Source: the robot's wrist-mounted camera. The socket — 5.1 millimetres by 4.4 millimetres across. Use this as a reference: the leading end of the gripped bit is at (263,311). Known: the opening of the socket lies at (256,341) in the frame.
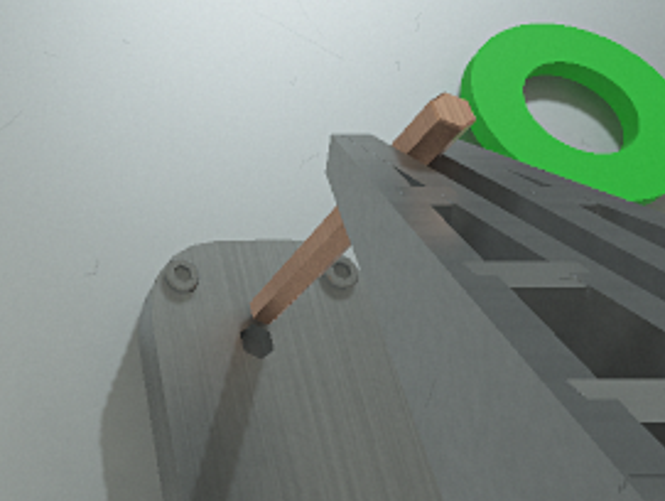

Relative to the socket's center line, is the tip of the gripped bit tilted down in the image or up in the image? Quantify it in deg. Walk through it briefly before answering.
Tip at (263,311)
50 mm back along its center line: (414,151)
If it were straight, that would be at (397,163)
The difference has a component of 12.6 px up in the image
At about 9.54 px/mm, that's 12.6 / 9.54 = 1.3 mm
Its upper end leans asin(1.3 / 50) = 1° that way, so its tip points down in the image
=> 1 deg down

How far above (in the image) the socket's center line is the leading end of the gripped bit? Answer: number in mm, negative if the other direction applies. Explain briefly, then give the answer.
Tip at (263,311), socket at (256,341)
Gap along the axis ≈ 1.7 mm
Pushed straight in, it lands at (260,314)
Its miss has a component of 27.3 px up in the image
Scale that way ≈ 7.2 px/mm
Offset = 27.3 / 7.2 = 3.8 mm
=> 3.8

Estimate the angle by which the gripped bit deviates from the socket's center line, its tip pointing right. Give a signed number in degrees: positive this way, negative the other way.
-2

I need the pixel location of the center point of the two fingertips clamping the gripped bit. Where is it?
(383,153)

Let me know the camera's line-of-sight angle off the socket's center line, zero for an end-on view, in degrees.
23

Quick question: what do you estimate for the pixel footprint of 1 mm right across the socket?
7.0
